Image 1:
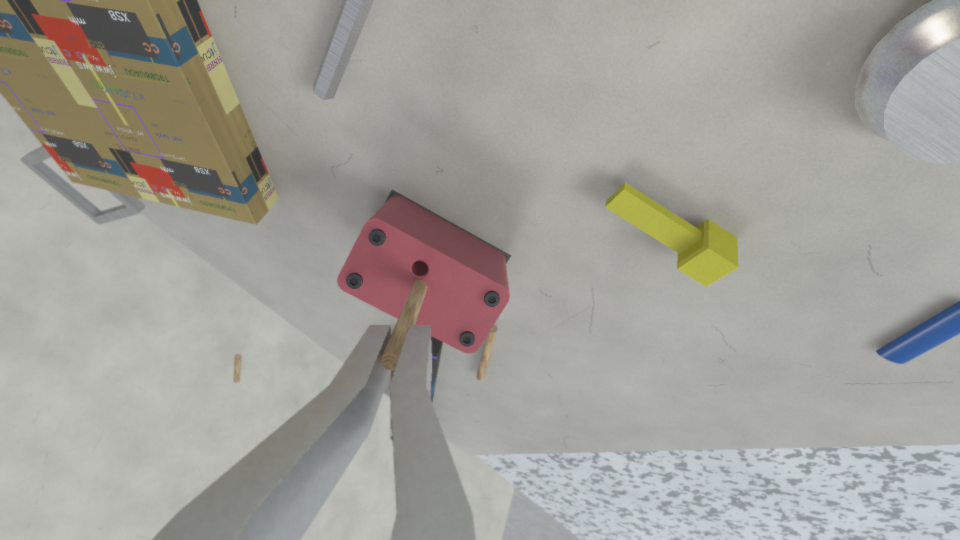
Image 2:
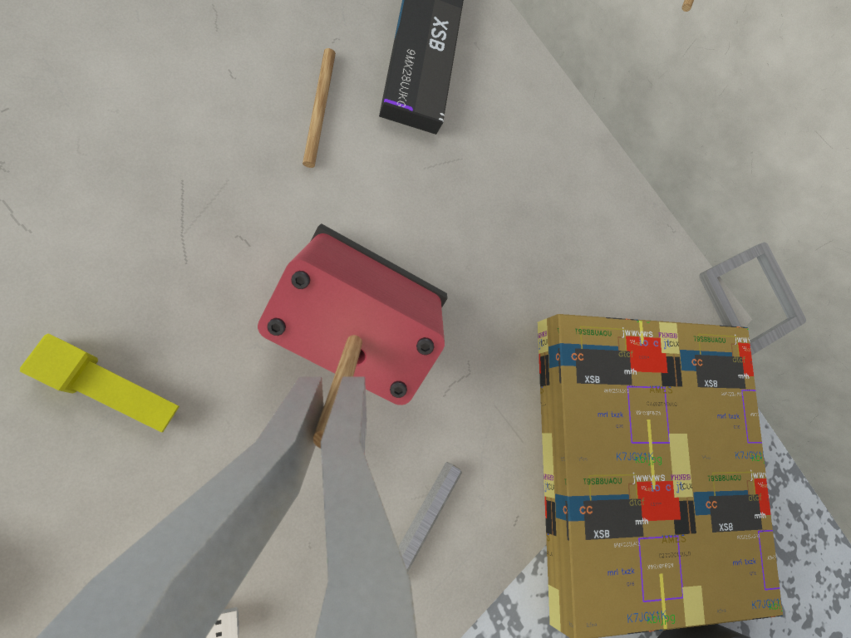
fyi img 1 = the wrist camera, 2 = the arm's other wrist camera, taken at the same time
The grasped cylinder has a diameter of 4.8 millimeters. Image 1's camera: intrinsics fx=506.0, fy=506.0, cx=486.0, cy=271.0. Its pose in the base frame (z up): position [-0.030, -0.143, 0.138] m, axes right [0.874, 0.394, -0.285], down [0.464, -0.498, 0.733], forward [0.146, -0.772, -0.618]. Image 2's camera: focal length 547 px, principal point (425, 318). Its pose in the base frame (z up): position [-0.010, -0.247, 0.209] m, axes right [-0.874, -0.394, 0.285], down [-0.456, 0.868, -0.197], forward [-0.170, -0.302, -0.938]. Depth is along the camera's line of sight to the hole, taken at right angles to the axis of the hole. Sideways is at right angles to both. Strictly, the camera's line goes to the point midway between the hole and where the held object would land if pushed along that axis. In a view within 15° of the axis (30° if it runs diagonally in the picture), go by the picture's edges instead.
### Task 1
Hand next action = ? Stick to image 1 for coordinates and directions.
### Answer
Shift the grasped cylinder 2.2 mm left and 5.2 mm toward the camera. Then guide it straight in.
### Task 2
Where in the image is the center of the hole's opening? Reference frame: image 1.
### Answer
(419, 268)
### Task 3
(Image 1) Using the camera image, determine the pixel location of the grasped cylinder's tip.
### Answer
(419, 286)
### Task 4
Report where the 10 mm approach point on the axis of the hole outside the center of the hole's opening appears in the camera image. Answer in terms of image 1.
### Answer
(415, 279)
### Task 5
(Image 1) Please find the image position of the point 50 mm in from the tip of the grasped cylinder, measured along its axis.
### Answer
(393, 355)
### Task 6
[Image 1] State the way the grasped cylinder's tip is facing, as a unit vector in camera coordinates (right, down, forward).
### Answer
[0.00, -0.29, 0.96]
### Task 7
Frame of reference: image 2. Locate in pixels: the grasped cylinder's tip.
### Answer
(354, 342)
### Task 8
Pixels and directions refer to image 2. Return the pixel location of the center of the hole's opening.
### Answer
(356, 356)
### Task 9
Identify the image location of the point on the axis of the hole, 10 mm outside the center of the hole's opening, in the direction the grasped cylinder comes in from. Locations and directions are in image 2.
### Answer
(352, 370)
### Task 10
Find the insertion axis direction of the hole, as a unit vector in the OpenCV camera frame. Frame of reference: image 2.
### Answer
[0.00, -0.33, 0.94]
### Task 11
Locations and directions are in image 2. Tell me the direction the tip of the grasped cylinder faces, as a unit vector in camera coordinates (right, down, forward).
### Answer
[0.00, -0.36, 0.93]
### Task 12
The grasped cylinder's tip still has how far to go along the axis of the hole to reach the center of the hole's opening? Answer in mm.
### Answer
1.8 mm
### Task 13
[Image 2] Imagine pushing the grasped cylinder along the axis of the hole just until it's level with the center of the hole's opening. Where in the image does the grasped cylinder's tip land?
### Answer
(355, 340)
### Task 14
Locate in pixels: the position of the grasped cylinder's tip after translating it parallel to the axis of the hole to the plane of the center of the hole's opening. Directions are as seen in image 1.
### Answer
(420, 285)
